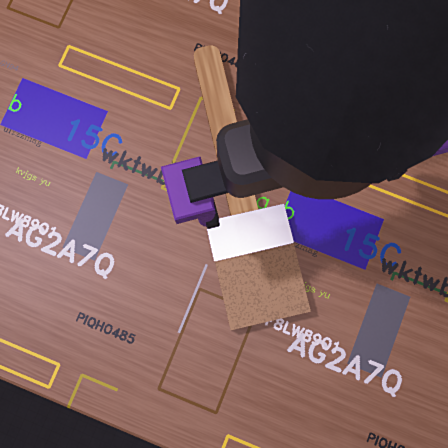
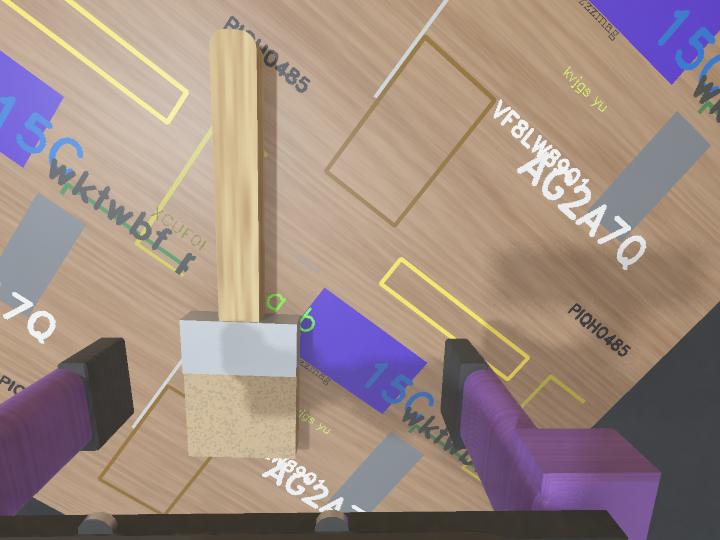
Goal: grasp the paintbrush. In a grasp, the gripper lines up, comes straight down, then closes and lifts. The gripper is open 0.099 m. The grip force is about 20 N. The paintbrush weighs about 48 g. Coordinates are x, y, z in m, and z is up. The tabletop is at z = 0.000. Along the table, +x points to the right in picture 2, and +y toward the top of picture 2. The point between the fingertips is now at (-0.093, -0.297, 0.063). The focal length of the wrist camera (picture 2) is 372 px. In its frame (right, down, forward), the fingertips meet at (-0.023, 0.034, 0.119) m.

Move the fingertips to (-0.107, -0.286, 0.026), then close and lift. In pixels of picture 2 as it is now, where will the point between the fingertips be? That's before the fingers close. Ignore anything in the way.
(269, 306)

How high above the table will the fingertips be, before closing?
0.026 m

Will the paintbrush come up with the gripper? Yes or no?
No

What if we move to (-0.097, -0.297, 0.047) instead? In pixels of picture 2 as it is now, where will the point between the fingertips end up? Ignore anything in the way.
(284, 354)

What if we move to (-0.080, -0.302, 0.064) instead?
(330, 392)

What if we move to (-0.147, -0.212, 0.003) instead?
(174, 121)

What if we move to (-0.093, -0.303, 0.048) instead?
(295, 370)
